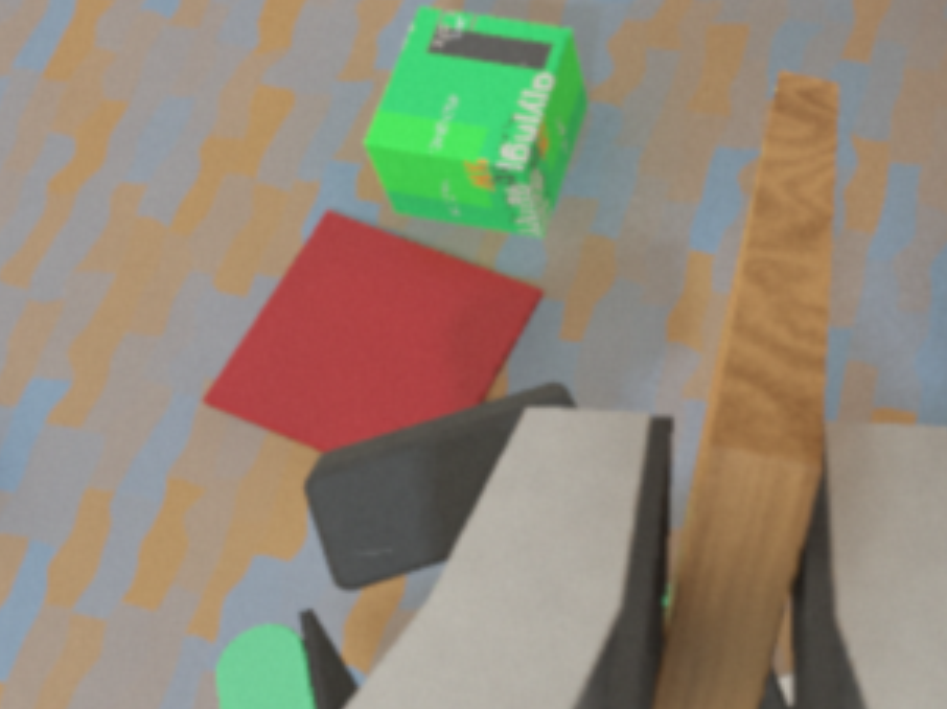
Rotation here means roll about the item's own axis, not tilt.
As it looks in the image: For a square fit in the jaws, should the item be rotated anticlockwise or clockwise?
anticlockwise
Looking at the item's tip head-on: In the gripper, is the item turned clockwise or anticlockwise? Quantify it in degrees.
anticlockwise, 9.2°
